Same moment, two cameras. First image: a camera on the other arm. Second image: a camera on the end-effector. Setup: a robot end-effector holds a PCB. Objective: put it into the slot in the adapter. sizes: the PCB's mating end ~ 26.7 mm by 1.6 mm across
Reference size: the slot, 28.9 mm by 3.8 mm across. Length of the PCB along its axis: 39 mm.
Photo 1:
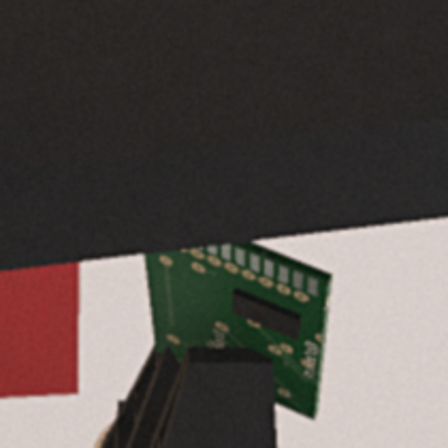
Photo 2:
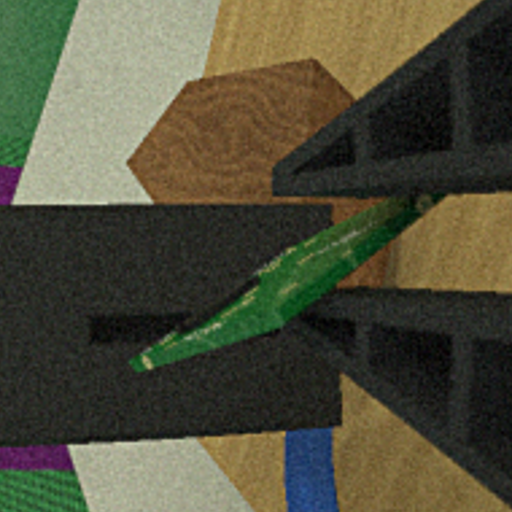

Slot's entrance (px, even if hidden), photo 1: [198, 145]
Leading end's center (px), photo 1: [233, 238]
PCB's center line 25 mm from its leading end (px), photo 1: [234, 336]
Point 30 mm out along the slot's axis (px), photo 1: [222, 303]
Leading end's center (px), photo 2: [216, 308]
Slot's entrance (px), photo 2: [189, 326]
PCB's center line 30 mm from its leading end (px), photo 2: [337, 256]
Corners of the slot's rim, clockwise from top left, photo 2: [90, 316], [281, 310], [282, 335], [91, 343]
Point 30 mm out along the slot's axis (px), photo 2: [269, 317]
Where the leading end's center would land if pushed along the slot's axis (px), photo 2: [171, 315]
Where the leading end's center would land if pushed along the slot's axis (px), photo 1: [219, 132]
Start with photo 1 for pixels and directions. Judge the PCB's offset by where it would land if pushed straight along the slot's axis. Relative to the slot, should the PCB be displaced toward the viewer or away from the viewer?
Toward the viewer
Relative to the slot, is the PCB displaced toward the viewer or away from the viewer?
Away from the viewer
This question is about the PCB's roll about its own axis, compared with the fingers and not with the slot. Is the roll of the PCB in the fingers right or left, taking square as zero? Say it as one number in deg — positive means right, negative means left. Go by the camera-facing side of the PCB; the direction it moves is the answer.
-31
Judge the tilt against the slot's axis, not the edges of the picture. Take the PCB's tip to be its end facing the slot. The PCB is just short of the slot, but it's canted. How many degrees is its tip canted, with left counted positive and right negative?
-4°
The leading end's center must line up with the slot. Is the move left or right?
Left
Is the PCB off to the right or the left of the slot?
It's off to the right.
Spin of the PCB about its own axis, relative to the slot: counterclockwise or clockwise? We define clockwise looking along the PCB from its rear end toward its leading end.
Counterclockwise
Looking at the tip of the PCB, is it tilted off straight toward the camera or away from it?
Toward
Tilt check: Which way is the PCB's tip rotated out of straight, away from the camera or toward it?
The tip is rotated 6° toward the camera.
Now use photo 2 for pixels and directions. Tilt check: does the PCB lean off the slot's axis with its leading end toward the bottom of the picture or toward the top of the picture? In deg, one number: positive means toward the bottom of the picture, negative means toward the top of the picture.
6
